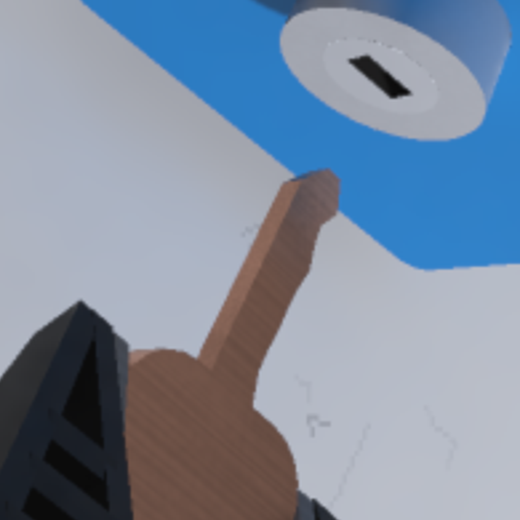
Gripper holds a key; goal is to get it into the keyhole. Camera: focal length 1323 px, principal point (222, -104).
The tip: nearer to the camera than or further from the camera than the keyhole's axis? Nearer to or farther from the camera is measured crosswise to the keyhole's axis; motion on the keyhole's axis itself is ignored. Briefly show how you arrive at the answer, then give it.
Tip at (324, 175), keyhole at (380, 76)
Gap along the axis ≈ 11.4 mm
Pushed straight in, it lands at (365, 79)
Its miss has a component of 8.4 px further from the camera
Scale that way ≈ 4.94 px/mm
Offset = 8.4 / 4.94 = 1.7 mm
Final answer: further
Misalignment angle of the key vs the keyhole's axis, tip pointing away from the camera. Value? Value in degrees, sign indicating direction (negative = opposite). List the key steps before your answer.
If it were straight, the key would be seen about 65° from end-on
It's seen about 62° from end-on
Its tail end leans 65 - 62 = 3° nearer to the camera, so its tip points further from the camera
Final answer: 3
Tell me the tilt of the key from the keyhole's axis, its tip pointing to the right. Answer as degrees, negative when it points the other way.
2
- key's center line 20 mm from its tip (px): (237, 361)
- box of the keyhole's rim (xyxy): [346, 53, 413, 98]
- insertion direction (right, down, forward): [0.41, -0.73, 0.55]
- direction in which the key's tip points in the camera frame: [0.42, -0.68, 0.60]
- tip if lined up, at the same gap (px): (339, 173)
